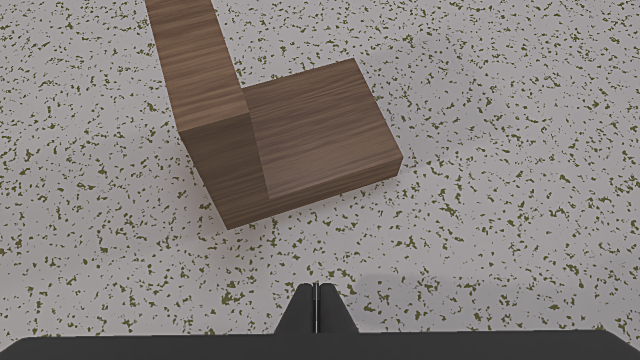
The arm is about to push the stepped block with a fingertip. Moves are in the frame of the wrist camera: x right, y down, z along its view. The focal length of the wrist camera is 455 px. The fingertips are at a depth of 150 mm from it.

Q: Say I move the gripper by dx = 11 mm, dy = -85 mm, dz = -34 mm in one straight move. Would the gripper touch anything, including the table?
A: No.
